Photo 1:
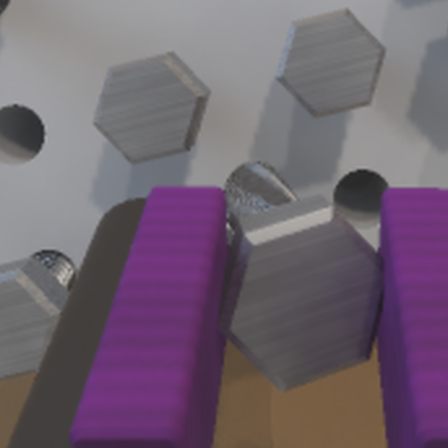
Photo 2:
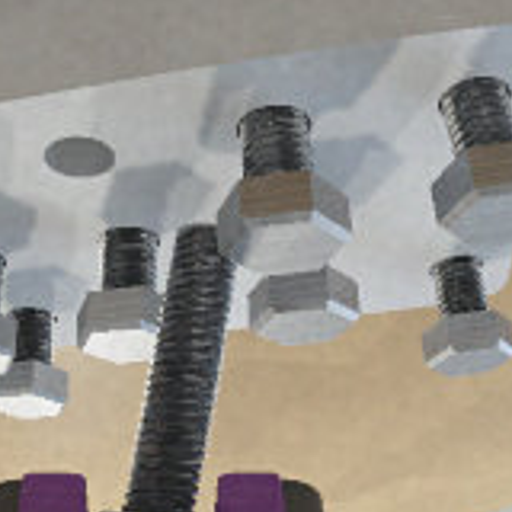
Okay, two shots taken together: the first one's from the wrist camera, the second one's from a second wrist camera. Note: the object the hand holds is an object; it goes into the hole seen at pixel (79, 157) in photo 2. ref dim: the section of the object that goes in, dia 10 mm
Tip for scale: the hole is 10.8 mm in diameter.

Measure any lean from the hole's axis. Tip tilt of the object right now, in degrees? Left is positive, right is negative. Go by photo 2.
-10.6°

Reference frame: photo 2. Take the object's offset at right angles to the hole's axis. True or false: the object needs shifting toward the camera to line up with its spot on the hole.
True

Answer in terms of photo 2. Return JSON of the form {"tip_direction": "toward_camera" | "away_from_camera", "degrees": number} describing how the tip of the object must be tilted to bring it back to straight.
{"tip_direction": "away_from_camera", "degrees": 1.7}

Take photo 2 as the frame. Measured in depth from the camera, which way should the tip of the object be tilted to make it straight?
Away from the camera

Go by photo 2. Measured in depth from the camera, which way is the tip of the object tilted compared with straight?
Toward the camera

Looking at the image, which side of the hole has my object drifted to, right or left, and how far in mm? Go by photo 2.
Right, 19 mm
